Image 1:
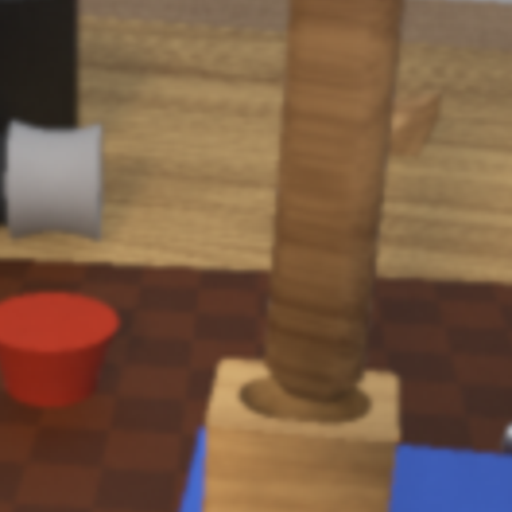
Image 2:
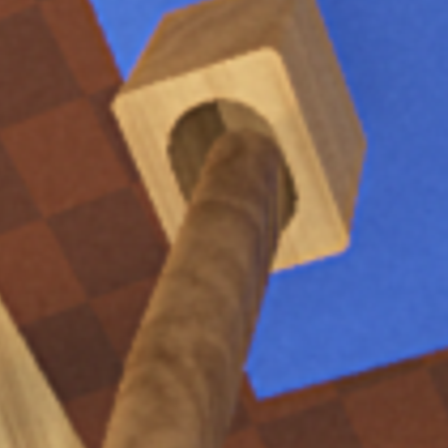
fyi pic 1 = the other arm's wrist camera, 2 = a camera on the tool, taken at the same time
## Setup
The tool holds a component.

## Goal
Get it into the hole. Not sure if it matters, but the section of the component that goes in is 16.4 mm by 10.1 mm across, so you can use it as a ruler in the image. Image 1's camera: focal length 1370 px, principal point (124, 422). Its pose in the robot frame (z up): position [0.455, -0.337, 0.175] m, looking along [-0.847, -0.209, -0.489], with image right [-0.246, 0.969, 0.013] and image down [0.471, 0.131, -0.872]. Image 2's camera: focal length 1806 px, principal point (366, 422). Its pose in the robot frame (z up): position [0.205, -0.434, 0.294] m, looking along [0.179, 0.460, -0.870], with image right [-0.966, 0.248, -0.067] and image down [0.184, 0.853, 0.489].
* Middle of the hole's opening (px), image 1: (304, 398)
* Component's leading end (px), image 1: (311, 391)
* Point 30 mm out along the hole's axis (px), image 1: (320, 221)
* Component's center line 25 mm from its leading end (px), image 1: (324, 247)
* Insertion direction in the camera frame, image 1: [-0.01, 0.87, 0.49]
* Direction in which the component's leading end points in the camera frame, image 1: [-0.01, 0.87, 0.49]
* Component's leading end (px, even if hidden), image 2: (251, 176)
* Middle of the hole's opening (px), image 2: (232, 174)
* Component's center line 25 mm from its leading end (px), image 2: (225, 253)
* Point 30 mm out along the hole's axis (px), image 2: (199, 268)
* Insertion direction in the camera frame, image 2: [0.07, -0.49, 0.87]
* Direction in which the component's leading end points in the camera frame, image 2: [0.07, -0.49, 0.87]
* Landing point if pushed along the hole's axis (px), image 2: (251, 176)
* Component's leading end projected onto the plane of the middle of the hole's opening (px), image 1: (311, 392)
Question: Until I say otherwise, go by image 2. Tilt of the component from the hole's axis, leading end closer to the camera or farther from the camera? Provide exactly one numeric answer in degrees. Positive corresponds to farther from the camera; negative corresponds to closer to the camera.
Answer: 0
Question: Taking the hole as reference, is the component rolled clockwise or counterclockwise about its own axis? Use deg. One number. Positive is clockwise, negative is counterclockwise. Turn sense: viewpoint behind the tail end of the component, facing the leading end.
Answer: 19
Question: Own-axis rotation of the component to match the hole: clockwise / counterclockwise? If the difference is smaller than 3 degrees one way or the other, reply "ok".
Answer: Counterclockwise
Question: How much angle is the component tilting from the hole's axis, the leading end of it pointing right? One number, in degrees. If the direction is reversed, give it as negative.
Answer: 0
